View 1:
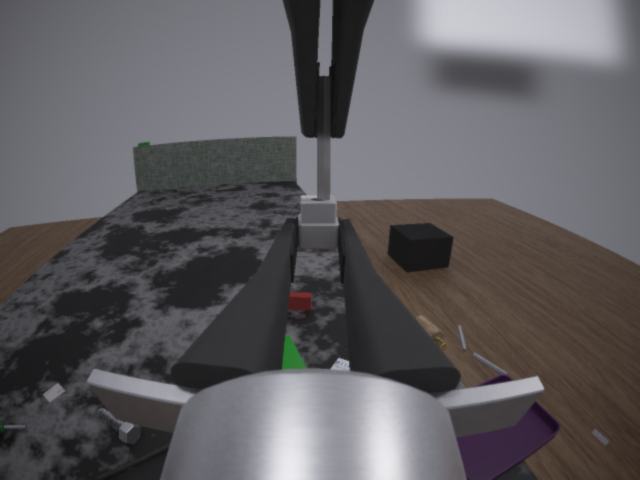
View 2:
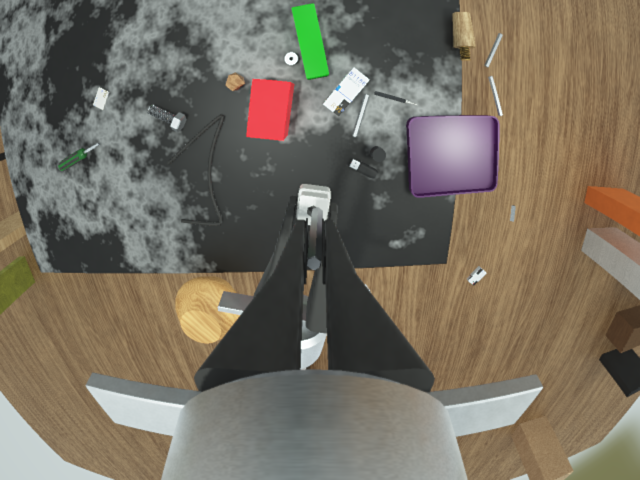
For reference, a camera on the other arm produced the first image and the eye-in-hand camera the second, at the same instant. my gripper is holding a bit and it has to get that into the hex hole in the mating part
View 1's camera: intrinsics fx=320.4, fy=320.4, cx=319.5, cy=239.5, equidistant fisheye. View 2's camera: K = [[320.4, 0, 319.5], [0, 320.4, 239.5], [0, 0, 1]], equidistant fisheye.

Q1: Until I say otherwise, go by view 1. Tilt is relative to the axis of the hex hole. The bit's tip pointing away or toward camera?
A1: away
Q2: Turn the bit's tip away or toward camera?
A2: toward
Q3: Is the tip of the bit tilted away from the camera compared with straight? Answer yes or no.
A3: yes
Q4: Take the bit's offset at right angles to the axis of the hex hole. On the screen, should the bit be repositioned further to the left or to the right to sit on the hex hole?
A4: It should be repositioned further to the left.
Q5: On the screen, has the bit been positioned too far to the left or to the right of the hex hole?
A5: It has been positioned too far to the right.
